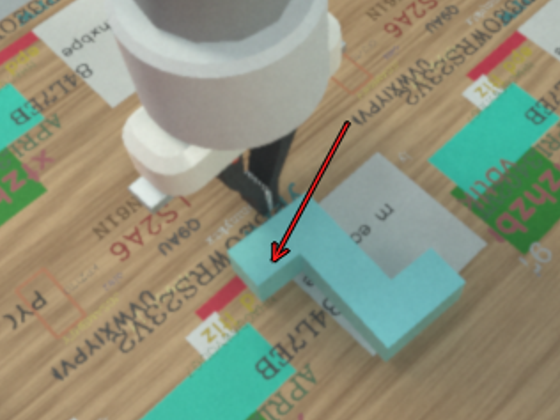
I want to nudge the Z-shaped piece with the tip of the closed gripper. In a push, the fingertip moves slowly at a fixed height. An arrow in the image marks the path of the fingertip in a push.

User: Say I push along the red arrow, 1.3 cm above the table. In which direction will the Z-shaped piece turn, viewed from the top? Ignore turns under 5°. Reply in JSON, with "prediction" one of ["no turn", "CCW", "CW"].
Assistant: {"prediction": "CCW"}
